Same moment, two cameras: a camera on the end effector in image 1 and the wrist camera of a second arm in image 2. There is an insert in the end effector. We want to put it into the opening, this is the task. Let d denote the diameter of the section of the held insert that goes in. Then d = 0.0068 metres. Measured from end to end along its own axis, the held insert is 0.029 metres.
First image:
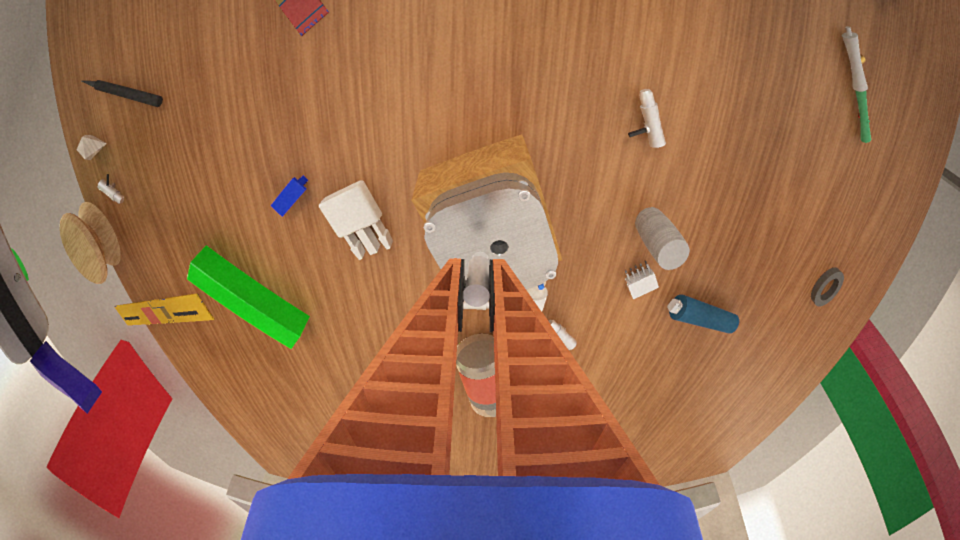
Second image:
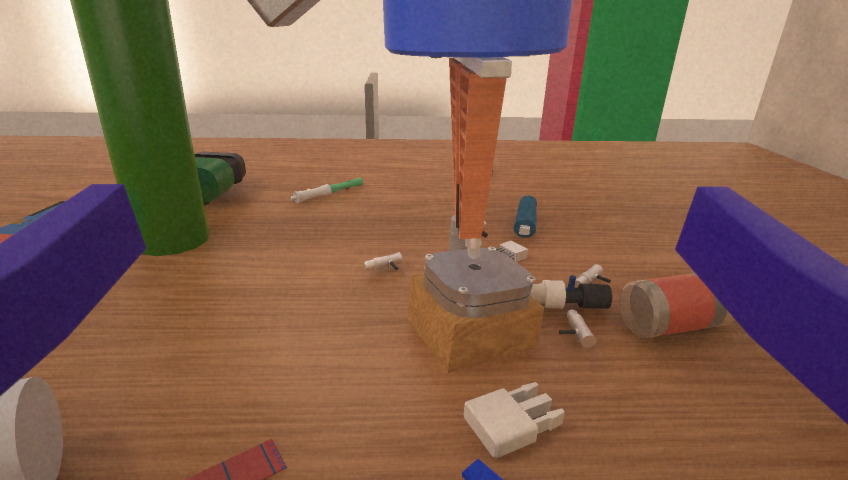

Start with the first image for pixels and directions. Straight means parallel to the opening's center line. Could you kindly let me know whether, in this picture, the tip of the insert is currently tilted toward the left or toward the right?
The tip is tilted toward the right.
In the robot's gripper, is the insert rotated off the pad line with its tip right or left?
Right
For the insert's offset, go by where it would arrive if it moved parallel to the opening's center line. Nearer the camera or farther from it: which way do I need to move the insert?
Farther from it.
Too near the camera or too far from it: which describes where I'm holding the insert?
Too near the camera.
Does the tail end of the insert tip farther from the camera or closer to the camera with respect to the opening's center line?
Closer
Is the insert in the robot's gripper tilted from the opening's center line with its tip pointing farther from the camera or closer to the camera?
Farther
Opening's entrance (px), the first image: (499, 247)
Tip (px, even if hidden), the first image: (480, 257)
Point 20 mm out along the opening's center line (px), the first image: (502, 279)
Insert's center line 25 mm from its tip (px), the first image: (476, 290)
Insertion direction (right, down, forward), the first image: [-0.02, -0.66, 0.75]
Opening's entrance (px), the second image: (475, 266)
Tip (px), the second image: (474, 256)
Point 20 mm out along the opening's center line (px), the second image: (480, 235)
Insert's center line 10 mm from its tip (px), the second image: (473, 240)
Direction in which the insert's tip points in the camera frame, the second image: [0.13, 0.87, 0.48]
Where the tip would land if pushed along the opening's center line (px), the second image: (471, 273)
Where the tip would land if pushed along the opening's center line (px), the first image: (480, 241)
